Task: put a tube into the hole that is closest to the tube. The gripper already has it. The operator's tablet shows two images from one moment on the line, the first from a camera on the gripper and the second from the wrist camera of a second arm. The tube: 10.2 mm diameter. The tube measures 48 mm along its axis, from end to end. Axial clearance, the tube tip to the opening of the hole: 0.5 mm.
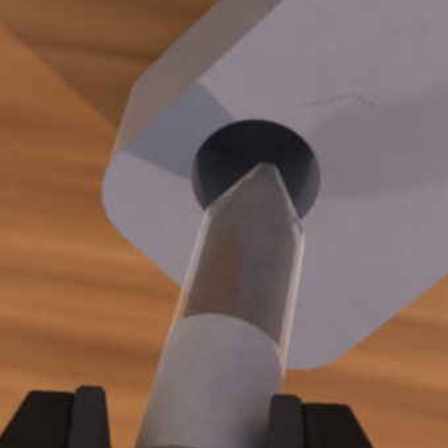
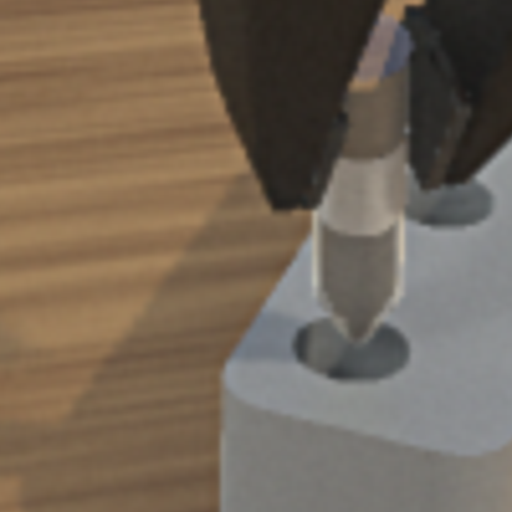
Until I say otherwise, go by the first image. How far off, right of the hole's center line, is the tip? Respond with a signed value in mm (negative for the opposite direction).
1.2
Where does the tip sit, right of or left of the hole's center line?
Right
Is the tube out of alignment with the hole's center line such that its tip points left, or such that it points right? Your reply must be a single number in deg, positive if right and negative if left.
10.4
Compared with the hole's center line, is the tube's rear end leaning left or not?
Yes
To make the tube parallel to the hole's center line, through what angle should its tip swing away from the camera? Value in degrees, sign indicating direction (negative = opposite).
13.7
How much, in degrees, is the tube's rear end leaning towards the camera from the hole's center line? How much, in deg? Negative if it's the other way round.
-13.7
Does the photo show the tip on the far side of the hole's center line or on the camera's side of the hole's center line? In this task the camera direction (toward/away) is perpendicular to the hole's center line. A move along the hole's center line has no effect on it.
Camera's side
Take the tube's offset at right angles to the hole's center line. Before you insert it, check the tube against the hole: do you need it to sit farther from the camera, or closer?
Farther
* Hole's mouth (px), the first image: (255, 178)
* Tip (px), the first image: (266, 171)
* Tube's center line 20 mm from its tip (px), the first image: (232, 320)
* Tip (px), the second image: (357, 337)
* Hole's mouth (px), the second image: (351, 348)
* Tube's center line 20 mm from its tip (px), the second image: (359, 223)
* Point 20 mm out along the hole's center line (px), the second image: (361, 200)
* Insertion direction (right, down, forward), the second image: [-0.12, 0.75, 0.66]
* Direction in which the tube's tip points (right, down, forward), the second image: [-0.09, 0.52, 0.85]
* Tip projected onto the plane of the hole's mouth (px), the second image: (356, 341)
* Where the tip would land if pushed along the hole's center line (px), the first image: (266, 169)
